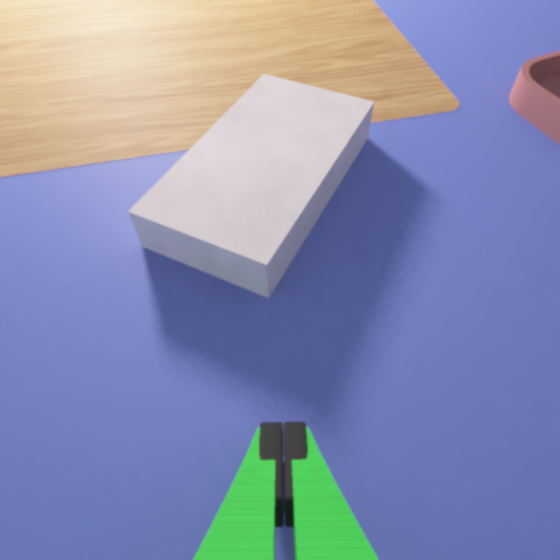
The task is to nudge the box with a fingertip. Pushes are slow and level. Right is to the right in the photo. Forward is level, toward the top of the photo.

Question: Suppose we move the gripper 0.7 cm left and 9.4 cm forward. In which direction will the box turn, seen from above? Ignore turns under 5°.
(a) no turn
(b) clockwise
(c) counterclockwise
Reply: a

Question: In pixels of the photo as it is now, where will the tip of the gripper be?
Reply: [267, 232]

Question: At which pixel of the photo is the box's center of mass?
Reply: [265, 169]

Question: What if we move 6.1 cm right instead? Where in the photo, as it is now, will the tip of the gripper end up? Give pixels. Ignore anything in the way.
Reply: [460, 432]
